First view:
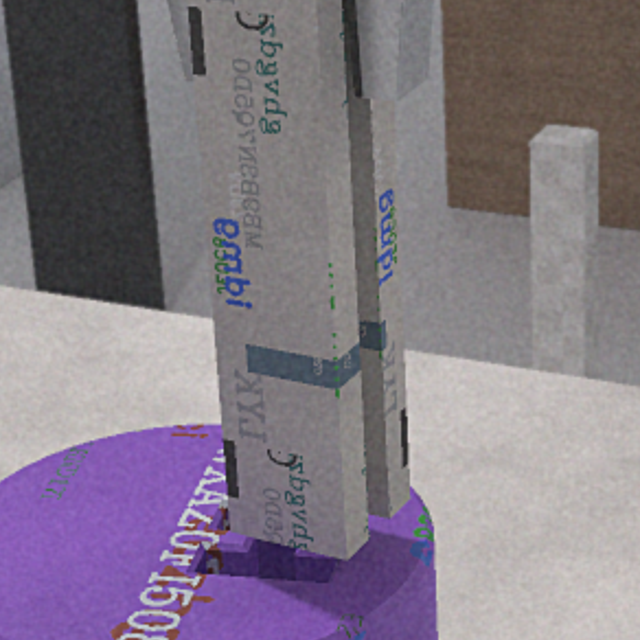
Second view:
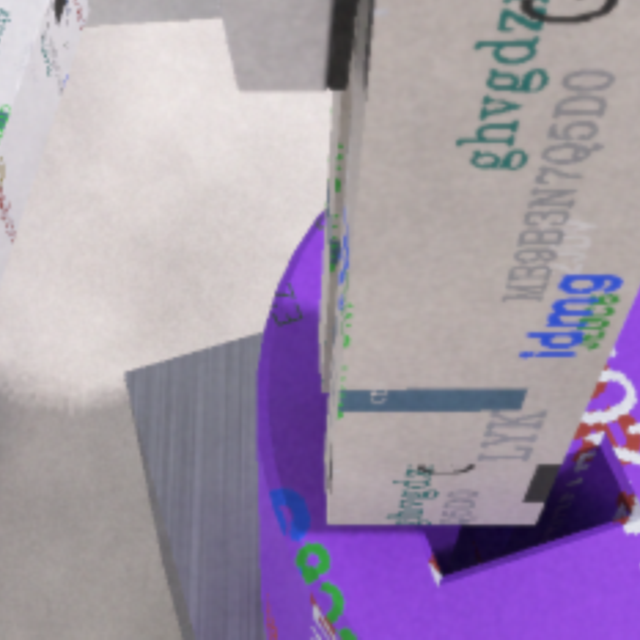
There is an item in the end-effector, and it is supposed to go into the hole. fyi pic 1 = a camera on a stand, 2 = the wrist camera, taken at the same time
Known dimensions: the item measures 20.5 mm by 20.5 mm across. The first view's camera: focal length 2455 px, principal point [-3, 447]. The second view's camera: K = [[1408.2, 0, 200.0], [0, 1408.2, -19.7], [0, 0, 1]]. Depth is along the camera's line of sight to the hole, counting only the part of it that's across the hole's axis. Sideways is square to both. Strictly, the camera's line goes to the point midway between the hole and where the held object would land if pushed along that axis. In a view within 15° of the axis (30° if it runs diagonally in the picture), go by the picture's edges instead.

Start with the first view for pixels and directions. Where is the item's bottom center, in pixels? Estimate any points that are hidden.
[320, 515]
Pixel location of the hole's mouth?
[274, 540]
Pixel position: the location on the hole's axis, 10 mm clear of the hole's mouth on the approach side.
[270, 485]
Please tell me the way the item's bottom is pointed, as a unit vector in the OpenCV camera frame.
[0.11, 0.88, 0.47]
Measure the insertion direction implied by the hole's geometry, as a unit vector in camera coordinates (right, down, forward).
[0.11, 0.88, 0.47]
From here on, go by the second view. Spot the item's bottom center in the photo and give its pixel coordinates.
[421, 423]
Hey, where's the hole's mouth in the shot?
[497, 444]
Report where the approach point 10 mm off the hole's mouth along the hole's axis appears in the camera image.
[509, 408]
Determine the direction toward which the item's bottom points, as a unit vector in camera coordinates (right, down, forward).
[0.04, 0.63, 0.78]
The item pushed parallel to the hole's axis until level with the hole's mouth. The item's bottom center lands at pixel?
[417, 446]
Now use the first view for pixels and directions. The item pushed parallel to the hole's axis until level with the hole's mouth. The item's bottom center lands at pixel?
[322, 551]
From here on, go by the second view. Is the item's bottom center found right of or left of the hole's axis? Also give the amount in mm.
8 mm left
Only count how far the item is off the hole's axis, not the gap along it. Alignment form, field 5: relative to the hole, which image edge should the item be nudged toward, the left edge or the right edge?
Right edge
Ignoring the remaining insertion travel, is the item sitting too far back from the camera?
No.
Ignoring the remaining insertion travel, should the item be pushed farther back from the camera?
Yes.
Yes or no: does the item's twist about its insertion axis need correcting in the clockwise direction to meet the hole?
No
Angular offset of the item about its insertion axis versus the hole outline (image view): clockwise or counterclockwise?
clockwise
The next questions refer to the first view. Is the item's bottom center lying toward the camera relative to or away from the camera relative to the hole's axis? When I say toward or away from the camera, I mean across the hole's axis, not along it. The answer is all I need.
Toward
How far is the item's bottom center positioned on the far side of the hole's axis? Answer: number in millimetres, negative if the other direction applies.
-4
